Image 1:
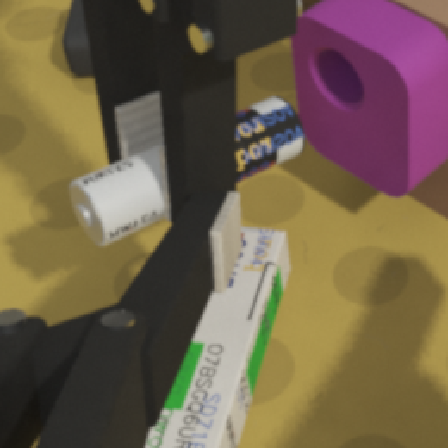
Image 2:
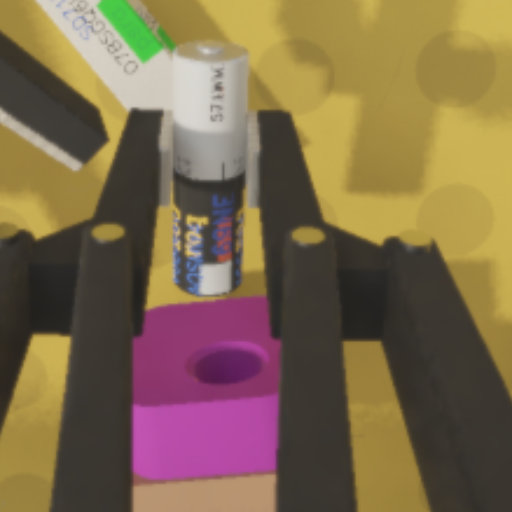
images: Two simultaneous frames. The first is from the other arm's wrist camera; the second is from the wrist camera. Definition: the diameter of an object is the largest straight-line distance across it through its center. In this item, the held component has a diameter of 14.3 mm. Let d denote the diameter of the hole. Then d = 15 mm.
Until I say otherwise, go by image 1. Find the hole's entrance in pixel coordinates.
(336, 79)
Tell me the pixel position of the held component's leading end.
(286, 125)
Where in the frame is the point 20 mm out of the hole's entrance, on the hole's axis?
(276, 122)
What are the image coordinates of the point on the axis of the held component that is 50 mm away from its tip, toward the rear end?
(86, 214)
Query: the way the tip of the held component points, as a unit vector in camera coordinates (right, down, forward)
[0.73, -0.38, 0.56]
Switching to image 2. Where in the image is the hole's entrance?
(226, 361)
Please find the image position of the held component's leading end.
(207, 279)
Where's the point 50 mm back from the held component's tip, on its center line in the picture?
(211, 50)
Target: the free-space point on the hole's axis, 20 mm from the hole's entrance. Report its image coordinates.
(216, 274)
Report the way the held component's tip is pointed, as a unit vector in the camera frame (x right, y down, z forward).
[-0.01, 0.93, 0.36]
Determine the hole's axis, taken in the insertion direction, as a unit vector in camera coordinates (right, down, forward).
[0.11, 0.97, 0.23]
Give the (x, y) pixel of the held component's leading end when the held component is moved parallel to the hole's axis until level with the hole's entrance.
(217, 361)
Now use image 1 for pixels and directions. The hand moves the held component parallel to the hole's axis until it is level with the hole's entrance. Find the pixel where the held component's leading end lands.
(342, 84)
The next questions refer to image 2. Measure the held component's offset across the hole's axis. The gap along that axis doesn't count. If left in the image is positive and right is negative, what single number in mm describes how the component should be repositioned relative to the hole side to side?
-1.9 mm
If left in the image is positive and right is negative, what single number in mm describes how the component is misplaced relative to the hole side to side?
+1.9 mm
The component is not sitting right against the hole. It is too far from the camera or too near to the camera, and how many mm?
Too far from the camera, by 0.8 mm.
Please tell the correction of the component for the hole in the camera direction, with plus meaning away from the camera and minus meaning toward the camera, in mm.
-0.8 mm
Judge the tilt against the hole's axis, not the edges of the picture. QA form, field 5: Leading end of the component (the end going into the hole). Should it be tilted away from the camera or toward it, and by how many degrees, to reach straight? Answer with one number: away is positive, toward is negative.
-7.7°
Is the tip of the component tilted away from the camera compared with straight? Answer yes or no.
yes
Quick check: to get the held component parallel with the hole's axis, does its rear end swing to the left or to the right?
Left
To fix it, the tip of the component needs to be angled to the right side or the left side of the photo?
It needs to be angled to the right side.
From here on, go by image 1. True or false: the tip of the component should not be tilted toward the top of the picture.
False
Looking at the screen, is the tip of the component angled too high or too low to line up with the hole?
Too low
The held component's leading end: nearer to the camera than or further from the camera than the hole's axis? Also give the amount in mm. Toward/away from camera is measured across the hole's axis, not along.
Nearer, 0.8 mm
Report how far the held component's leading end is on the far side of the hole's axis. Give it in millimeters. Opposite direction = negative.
-0.8
